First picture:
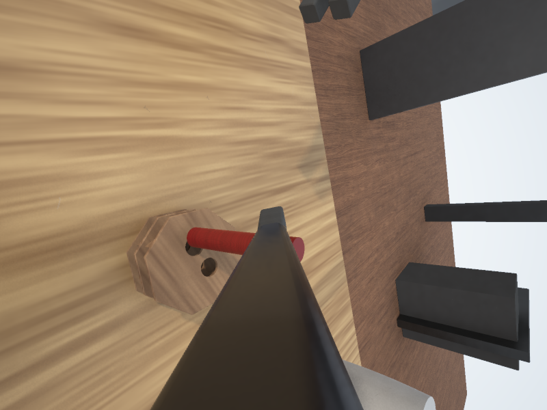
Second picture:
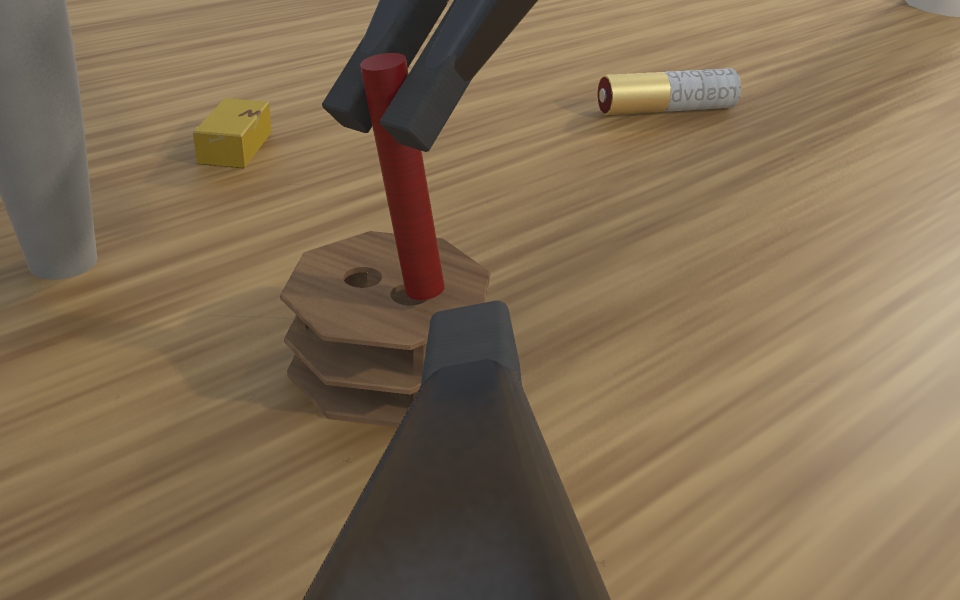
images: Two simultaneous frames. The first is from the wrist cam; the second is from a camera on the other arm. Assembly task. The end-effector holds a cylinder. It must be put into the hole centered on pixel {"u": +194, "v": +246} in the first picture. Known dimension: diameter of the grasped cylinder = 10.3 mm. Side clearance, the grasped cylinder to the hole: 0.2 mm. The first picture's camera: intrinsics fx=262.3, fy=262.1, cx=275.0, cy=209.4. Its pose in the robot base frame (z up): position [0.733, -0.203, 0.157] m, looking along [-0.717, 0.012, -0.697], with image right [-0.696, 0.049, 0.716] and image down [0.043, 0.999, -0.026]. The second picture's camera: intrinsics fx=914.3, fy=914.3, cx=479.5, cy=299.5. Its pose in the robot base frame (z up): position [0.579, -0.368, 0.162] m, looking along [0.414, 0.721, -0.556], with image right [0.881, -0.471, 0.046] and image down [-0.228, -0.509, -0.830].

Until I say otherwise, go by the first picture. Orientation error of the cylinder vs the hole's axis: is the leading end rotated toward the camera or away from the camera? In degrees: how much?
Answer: toward, 9°
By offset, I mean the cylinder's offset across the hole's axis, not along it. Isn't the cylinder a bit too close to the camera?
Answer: Yes
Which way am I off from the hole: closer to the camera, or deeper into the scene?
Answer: Closer to the camera.
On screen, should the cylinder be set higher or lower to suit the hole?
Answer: lower
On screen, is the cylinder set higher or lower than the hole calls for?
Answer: higher
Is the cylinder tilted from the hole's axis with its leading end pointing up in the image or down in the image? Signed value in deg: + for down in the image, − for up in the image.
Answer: -1
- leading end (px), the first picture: (195, 237)
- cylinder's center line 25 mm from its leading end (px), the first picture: (229, 241)
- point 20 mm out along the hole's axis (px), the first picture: (215, 249)
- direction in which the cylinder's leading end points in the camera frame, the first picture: [-0.82, -0.02, 0.58]
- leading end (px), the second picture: (425, 288)
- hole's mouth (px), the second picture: (410, 294)
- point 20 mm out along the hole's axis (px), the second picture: (410, 228)
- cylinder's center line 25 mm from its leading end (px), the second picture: (409, 204)
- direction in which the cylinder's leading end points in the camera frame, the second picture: [0.12, 0.81, 0.57]
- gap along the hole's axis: 4.4 mm
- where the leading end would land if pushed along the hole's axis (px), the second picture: (424, 302)
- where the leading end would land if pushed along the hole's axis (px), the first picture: (191, 236)
